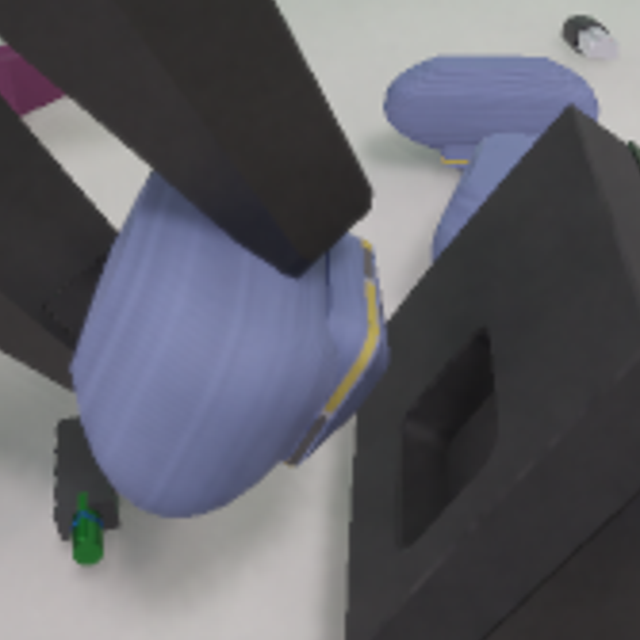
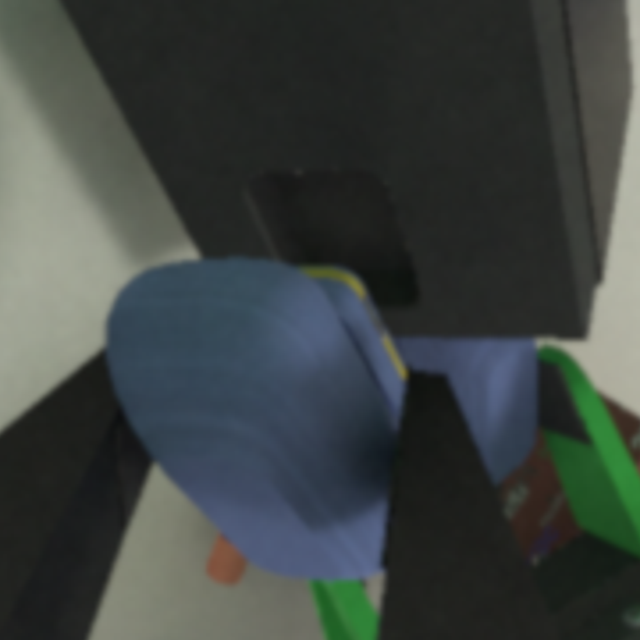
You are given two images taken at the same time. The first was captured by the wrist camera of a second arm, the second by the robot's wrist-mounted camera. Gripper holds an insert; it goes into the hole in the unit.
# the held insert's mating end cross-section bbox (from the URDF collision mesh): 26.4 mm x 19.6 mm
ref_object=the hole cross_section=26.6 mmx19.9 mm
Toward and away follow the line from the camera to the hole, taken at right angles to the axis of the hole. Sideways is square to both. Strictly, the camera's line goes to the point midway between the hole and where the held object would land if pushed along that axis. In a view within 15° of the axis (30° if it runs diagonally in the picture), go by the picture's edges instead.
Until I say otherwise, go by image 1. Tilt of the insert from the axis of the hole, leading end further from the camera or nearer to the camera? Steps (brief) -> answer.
If it were straight, the insert would be seen about 74° from end-on
It's seen about 71° from end-on
Its rear end leans 74 - 71 = 3° nearer to the camera, so its leading end points further from the camera
So: further

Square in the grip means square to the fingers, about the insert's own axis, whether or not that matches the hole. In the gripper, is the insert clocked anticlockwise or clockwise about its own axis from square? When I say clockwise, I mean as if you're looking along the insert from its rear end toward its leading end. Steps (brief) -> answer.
Across its leading end, its midline runs from (346, 392) to (386, 336)
Square in the fingers, that would run from (347, 383) to (386, 346)
So it's rolled about 21° anticlockwise
So: anticlockwise
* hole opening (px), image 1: (442, 434)
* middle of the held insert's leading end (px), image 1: (366, 365)
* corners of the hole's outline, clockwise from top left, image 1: (485, 320), (498, 448), (397, 559), (398, 423)
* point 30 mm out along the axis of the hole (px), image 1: (223, 324)
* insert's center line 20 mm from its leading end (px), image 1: (214, 298)
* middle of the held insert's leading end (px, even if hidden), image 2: (324, 303)
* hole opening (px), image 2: (335, 245)
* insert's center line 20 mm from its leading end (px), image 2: (284, 434)
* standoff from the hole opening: 12.5 mm
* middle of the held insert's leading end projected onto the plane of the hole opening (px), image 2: (347, 233)
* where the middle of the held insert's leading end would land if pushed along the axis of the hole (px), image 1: (452, 410)

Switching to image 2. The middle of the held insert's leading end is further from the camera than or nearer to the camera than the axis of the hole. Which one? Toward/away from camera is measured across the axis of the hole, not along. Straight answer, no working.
nearer

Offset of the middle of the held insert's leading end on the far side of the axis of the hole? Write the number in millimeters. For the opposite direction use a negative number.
-3.1
